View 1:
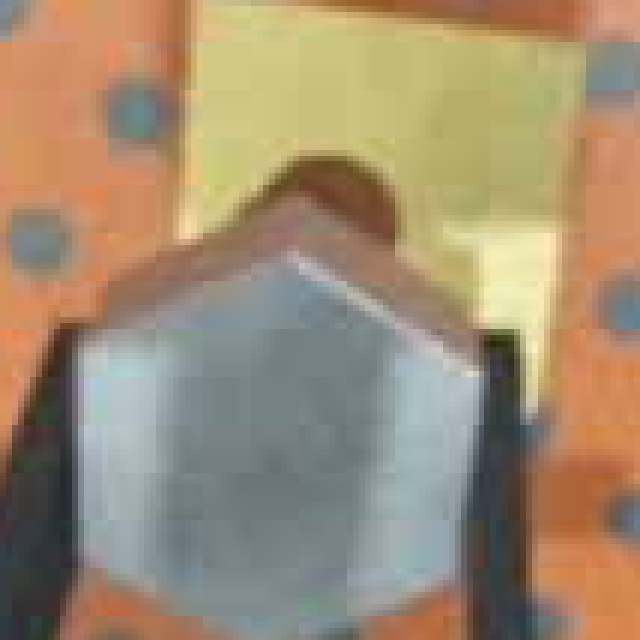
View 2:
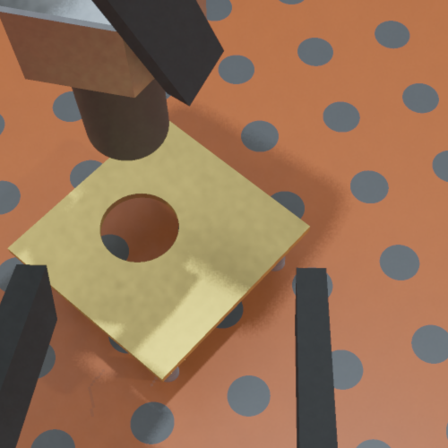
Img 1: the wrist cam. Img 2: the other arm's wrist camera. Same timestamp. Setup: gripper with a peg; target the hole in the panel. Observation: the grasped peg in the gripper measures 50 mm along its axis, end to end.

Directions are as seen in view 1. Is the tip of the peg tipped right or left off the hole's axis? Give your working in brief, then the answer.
Tip at (297, 261)
50 mm back along its center line: (277, 469)
If it were straight, that would be at (216, 421)
The difference has a component of 57.6 px right
At about 14.02 px/mm, that's 57.6 / 14.02 = 4.1 mm
Its tail end leans asin(4.1 / 50) = 5° that way, so its tip points left
Answer: Left

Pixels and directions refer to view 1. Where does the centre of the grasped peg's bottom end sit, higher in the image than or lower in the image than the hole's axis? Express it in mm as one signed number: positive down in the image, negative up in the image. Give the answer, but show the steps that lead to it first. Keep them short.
Tip at (297, 261), hole at (328, 223)
Gap along the axis ≈ 35.4 mm
Pushed straight in, it lands at (329, 197)
Its miss has a component of 26.3 px up in the image
Scale that way ≈ 7.92 px/mm
Offset = 26.3 / 7.92 = 3.3 mm
Answer: -3.3

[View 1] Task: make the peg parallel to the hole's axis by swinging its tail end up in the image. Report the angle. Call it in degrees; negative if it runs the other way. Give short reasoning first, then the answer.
Tip at (297, 261)
50 mm back along its center line: (277, 469)
If it were straight, that would be at (216, 421)
The difference has a component of 49.6 px down in the image
At about 13.18 px/mm, that's 49.6 / 13.18 = 3.8 mm
Its tail end leans asin(3.8 / 50) = 4° that way, so its tip points up in the image
Answer: 4
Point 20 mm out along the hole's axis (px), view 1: (311, 259)
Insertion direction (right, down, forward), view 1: [-0.01, -0.33, 0.94]
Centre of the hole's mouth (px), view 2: (139, 227)
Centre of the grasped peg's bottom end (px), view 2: (127, 123)
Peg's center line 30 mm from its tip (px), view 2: (105, 25)
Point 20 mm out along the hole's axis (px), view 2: (127, 179)
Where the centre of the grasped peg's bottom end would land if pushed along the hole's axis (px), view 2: (149, 217)

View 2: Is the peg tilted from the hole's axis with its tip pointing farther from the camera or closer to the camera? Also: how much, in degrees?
Farther, 6 degrees

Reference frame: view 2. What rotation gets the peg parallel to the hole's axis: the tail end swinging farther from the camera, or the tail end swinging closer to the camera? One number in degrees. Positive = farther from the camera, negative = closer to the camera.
6
